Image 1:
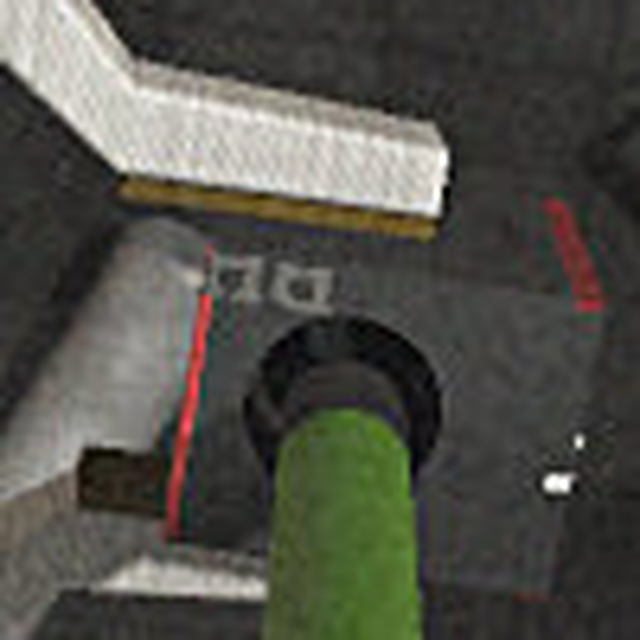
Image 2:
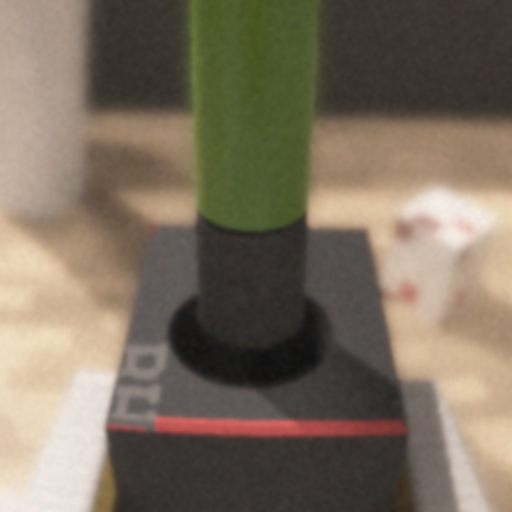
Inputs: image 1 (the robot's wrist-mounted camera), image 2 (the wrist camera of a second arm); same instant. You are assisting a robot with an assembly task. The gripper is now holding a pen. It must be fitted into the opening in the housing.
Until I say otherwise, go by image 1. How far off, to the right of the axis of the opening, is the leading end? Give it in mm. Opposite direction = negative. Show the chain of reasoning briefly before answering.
Leading end at (343,416), opening at (343,411)
Gap along the axis ≈ 1.3 mm
Pushed straight in, it lands at (343,411)
Its miss has a component of 0.0 px to the right
Scale that way ≈ 12.5 px/mm
Offset = 0.0 / 12.5 = 0.0 mm
Answer: 0.0
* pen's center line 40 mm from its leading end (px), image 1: (342,606)
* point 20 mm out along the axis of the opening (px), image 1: (342,495)
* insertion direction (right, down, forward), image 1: [0.04, -0.29, 0.96]
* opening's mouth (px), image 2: (250,330)
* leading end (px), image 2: (250,320)
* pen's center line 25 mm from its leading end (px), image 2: (253,75)
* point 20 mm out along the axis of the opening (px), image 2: (252,146)
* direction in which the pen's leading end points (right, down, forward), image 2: [-0.01, 0.92, 0.38]
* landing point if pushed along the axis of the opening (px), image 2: (250,330)
